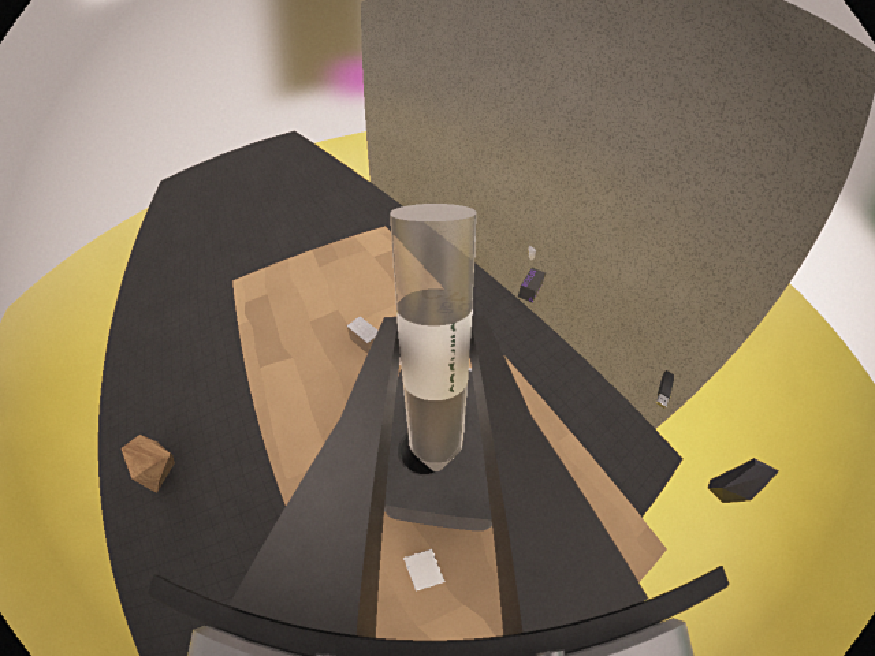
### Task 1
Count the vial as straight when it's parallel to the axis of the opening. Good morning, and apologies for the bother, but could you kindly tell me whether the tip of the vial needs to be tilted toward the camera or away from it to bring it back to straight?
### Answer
Away
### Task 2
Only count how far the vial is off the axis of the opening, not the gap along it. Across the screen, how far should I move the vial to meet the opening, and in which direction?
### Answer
7.6 mm to the left
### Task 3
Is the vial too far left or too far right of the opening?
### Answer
right
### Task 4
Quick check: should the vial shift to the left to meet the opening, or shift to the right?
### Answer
It should shift to the left.
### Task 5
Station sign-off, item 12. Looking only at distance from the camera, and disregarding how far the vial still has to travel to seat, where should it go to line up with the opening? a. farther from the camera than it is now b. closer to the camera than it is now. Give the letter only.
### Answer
a
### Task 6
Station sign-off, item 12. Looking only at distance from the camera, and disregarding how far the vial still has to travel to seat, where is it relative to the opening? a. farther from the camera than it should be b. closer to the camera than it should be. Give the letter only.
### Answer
b
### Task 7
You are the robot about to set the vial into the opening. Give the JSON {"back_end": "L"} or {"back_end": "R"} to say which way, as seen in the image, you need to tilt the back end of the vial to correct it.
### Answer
{"back_end": "R"}
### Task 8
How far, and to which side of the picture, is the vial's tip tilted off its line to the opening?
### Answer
2.1° to the right
